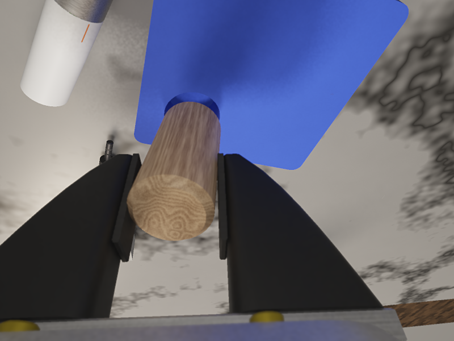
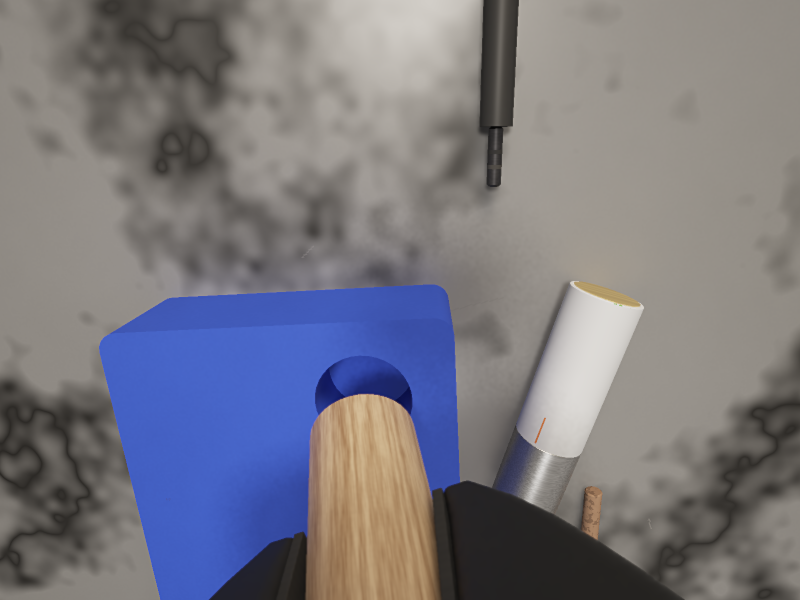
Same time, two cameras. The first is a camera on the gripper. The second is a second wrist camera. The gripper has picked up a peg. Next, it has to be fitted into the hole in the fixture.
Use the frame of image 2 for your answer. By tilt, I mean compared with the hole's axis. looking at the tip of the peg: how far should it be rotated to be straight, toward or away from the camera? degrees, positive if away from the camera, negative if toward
+7°
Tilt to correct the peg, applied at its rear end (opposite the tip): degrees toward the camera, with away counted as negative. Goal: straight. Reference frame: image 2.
7°
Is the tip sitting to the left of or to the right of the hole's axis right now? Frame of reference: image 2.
Right
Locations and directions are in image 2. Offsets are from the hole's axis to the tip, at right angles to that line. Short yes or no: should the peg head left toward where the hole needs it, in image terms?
Yes
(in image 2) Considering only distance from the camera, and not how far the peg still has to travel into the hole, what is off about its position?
It is too far from the camera
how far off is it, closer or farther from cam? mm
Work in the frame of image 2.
farther, 1.8 mm
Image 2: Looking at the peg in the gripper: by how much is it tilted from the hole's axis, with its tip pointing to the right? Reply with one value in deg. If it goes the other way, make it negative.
-12
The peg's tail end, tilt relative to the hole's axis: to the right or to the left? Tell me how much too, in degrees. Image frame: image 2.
12° right
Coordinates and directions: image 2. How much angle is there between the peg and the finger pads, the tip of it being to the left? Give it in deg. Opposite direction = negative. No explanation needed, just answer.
+4
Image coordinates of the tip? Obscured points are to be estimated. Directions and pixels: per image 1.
[192, 127]
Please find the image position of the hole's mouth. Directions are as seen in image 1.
[192, 116]
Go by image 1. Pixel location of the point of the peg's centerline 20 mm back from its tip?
[185, 155]
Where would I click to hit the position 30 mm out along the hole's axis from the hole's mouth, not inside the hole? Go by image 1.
[193, 170]
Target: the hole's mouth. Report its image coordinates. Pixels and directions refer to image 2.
[363, 401]
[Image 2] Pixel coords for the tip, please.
[362, 431]
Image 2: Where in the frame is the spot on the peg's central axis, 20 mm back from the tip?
[370, 504]
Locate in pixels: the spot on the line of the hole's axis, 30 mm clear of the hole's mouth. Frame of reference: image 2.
[344, 482]
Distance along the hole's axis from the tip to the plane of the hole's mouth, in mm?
9.7 mm
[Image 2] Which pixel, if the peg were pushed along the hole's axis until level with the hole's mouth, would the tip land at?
[366, 409]
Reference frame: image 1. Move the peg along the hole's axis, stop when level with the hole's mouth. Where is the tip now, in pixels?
[192, 112]
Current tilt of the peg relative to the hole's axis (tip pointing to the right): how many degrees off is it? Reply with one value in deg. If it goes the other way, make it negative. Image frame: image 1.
+7
